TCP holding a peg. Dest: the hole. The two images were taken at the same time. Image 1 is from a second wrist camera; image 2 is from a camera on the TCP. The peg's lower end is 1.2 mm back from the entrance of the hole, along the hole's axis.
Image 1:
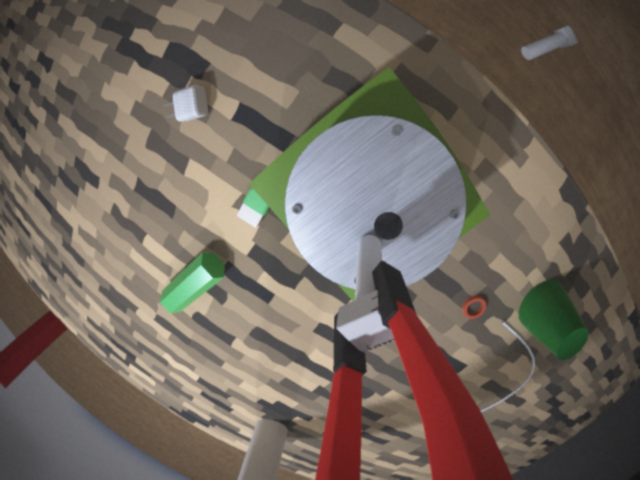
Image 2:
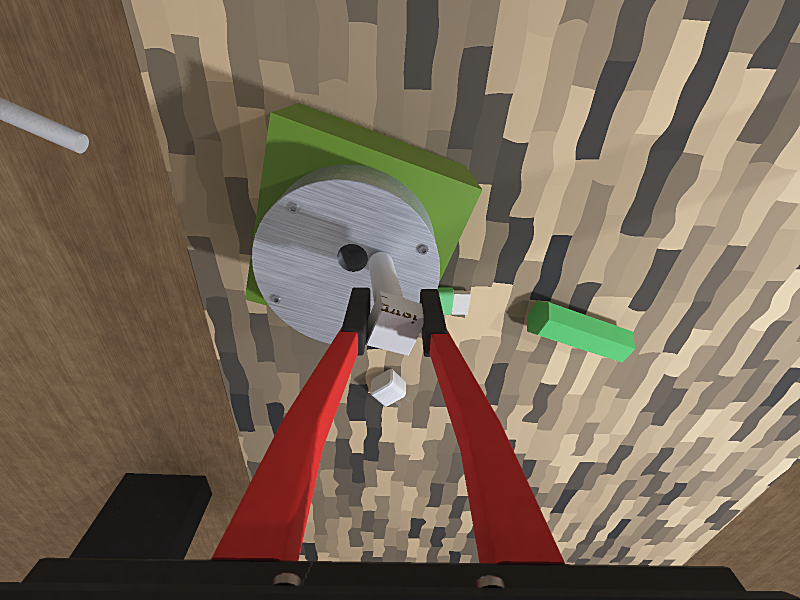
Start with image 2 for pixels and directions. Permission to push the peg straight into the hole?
Not yet. Tilt the peg's rear end 7° left and 5° farther from the camera, pivoting on its leading end. Shift the peg 16.8 mm left. Then push it straight in.
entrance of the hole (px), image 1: [388, 226]
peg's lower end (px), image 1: [369, 245]
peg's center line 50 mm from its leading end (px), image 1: [369, 298]
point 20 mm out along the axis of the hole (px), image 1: [392, 238]
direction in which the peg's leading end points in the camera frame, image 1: [0.14, -0.50, 0.85]
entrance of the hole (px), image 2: [352, 258]
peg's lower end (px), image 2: [380, 263]
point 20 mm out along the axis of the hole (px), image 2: [348, 274]
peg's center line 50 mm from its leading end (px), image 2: [390, 305]
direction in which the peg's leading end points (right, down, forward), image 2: [-0.14, -0.48, 0.86]
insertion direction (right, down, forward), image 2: [-0.01, -0.54, 0.84]
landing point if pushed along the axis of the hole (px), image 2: [380, 262]
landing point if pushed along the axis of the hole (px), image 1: [369, 244]
